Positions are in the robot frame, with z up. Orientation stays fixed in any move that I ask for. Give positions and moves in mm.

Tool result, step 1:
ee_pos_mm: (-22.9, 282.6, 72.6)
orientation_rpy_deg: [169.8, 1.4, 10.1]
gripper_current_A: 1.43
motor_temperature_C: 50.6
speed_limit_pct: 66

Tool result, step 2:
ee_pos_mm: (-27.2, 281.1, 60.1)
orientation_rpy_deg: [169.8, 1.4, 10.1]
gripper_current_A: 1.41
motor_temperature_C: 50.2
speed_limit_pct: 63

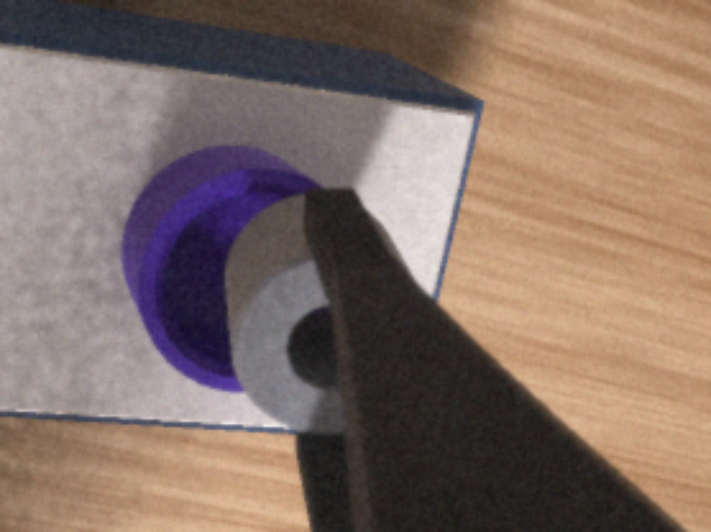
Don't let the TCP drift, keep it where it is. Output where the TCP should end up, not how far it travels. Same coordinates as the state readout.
(-27.2, 281.1, 60.1)

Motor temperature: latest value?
50.2 C
